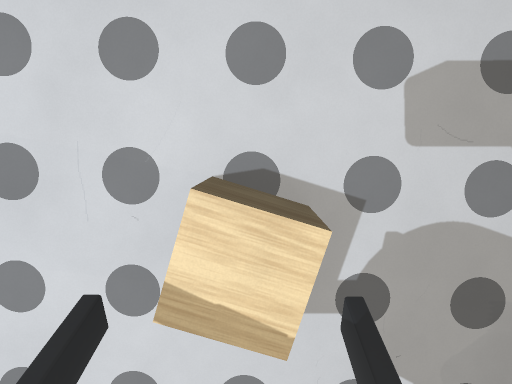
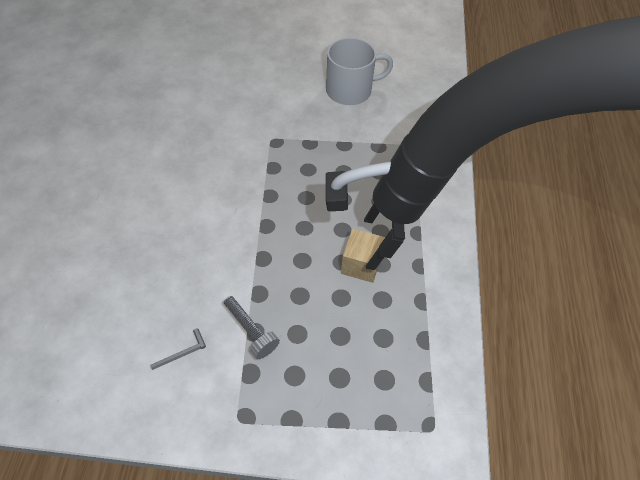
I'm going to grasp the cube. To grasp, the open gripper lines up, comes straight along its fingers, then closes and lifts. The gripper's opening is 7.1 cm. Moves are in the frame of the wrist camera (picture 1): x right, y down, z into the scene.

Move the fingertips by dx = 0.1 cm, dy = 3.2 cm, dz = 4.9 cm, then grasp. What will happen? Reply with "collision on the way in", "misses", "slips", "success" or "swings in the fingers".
misses

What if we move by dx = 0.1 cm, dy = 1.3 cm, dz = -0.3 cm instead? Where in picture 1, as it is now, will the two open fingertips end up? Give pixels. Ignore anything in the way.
[101, 359] and [347, 361]

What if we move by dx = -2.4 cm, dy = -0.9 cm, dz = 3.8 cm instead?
[91, 255] and [259, 256]

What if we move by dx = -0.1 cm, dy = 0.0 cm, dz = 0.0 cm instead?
[101, 311] and [338, 313]

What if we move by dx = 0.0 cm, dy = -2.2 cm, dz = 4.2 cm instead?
[151, 223] and [315, 224]

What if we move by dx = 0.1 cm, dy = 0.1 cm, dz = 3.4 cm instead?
[147, 281] and [320, 282]
